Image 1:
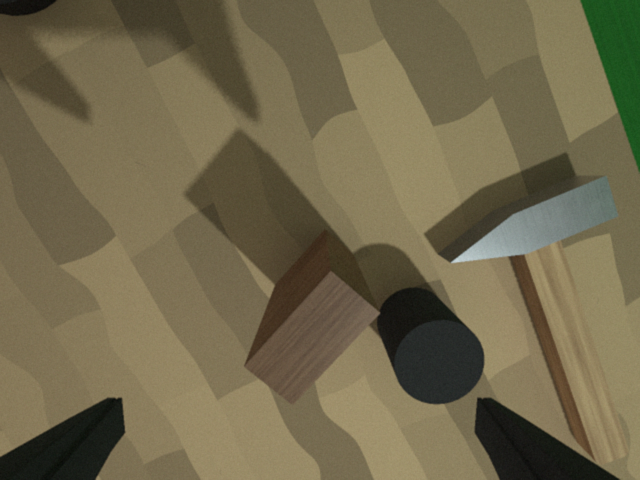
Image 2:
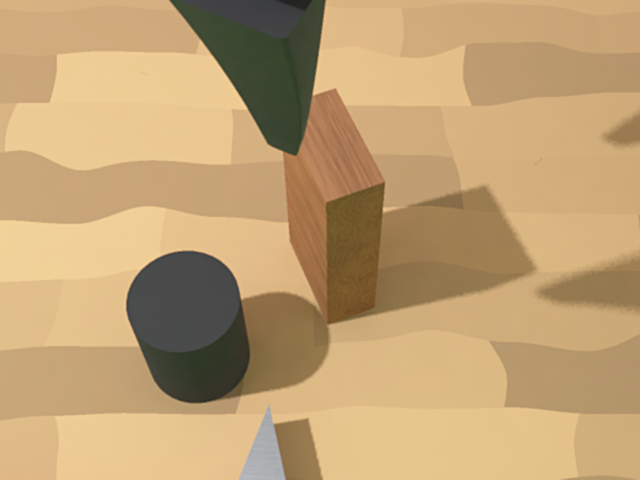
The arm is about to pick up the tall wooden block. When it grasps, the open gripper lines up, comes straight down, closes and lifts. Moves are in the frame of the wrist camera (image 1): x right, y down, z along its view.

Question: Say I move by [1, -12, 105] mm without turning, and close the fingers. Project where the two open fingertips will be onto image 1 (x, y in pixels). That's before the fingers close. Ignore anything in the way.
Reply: [225, 305] and [399, 305]

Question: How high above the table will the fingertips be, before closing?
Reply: 73 mm

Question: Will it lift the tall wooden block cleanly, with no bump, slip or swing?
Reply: Yes.
